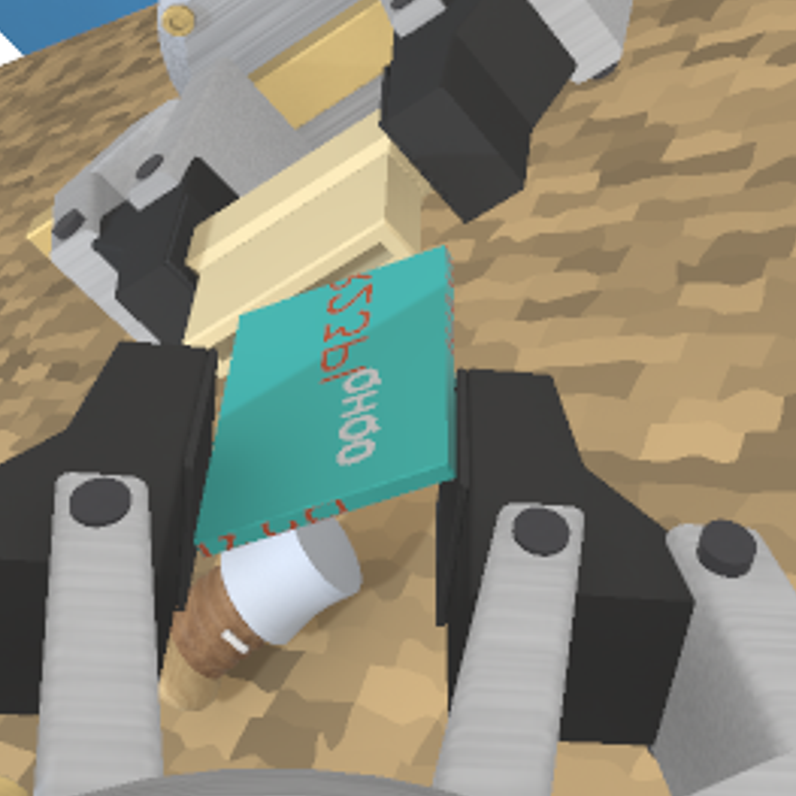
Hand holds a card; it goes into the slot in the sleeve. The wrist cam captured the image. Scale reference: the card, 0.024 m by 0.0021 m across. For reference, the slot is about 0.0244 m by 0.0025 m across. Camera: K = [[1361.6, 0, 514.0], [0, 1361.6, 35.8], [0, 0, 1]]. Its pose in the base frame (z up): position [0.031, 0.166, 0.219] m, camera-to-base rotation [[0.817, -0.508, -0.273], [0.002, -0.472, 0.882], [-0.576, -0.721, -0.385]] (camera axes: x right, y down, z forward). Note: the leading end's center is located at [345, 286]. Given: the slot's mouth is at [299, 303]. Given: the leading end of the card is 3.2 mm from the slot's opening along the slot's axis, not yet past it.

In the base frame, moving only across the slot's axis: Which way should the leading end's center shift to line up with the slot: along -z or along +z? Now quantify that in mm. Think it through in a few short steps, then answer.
Move right ≈ -4.7 mm, along [0.71, 0.05, -0.70]
Move to the far side ≈ 5.4 mm, along [-0.70, -0.03, -0.71]
z: -4.7 × -0.7 + 5.4 × -0.71 = -0.5 mm
Answer: -z, 0.5 mm
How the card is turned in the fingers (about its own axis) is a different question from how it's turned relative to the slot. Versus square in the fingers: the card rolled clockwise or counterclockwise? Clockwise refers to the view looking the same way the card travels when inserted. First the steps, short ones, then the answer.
Across its leading end, its midline runs from [244, 320] to [449, 251]
Square in the fingers, that would run from [233, 276] to [456, 295]
So it's rolled about 29° counterclockwise
Answer: Counterclockwise
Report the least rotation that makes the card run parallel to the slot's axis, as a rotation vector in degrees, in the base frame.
[0, 0, 0]
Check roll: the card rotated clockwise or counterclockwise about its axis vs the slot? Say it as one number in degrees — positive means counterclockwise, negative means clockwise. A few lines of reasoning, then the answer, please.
Across its leading end, its midline runs from [244, 320] to [449, 251]
Matched to the slot, that would run from [259, 339] to [435, 231]
So it's rolled about 14° clockwise
Answer: -14
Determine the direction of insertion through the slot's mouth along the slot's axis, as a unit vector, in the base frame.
[-0.06, 1.00, 0.01]
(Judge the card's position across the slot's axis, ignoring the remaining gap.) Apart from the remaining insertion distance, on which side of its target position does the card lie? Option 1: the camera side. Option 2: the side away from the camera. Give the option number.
1
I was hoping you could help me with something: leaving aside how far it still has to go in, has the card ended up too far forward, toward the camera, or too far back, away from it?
forward
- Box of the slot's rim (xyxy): [208, 241, 394, 362]
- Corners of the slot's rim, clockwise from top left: [208, 348], [380, 241], [394, 256], [222, 362]
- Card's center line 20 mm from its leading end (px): [333, 415]
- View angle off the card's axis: 37 deg
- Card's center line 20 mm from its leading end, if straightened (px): [333, 415]
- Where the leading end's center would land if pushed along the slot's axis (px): [347, 268]
